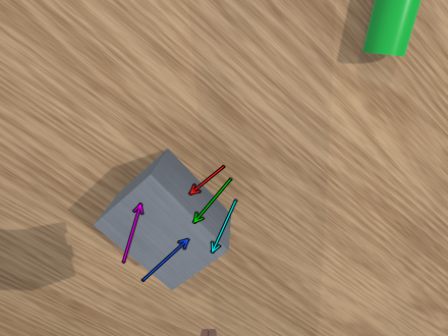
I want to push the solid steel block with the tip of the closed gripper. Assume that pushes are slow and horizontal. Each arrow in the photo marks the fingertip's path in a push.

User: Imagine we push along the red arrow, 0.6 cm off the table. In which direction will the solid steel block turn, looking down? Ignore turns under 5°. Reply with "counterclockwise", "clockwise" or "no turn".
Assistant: no turn
